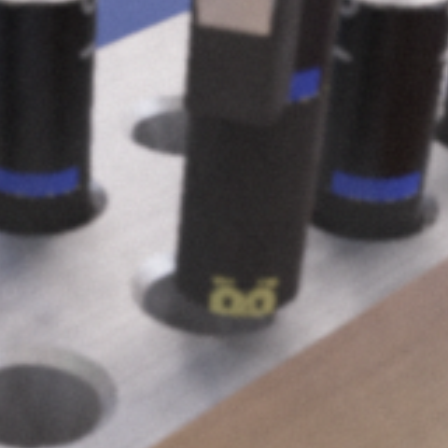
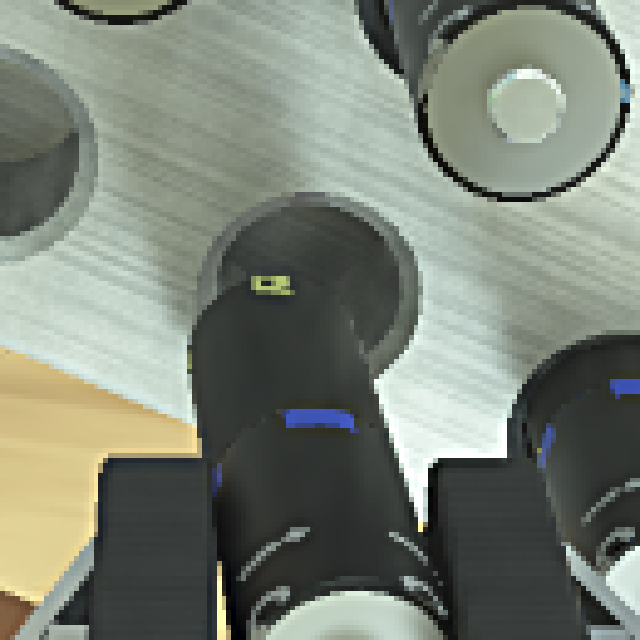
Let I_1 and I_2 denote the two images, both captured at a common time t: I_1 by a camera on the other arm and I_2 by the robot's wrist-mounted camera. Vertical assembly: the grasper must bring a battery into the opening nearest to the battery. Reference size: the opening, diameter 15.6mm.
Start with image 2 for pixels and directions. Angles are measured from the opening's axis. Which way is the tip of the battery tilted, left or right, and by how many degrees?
Left, 4 degrees
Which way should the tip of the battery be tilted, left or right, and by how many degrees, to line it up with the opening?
Right, 4 degrees
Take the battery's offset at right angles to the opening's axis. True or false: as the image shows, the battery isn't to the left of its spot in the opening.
False
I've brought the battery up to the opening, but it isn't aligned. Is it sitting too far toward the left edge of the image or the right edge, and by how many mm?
The left edge, 3 mm
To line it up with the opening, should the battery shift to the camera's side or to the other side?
the camera's side
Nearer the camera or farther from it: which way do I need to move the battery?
Nearer the camera.
